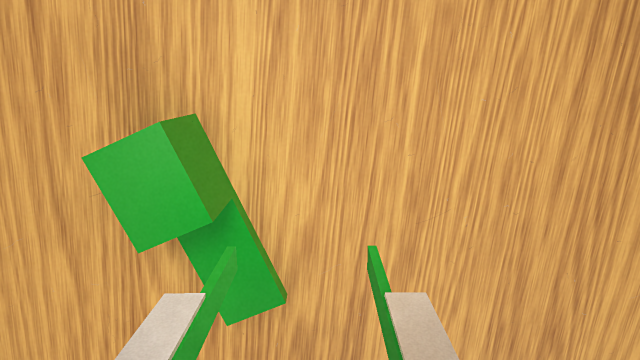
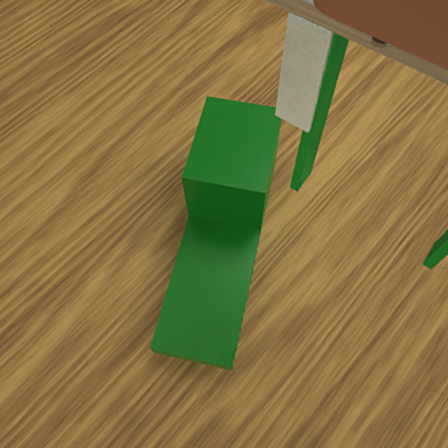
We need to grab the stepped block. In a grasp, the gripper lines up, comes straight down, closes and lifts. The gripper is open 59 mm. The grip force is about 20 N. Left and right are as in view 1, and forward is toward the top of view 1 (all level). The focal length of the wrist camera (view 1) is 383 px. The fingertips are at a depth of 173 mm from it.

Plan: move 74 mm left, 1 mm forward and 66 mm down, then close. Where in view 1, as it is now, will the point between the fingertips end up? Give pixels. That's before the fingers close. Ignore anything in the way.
[188, 209]

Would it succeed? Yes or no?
Yes

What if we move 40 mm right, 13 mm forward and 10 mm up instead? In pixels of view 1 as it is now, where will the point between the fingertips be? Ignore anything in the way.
[396, 240]

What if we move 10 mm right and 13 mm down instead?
[324, 245]

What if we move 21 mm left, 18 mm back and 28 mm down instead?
[265, 265]

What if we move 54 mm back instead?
[303, 359]

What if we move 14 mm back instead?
[302, 285]

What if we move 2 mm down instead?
[302, 255]

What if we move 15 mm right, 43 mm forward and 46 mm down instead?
[333, 146]
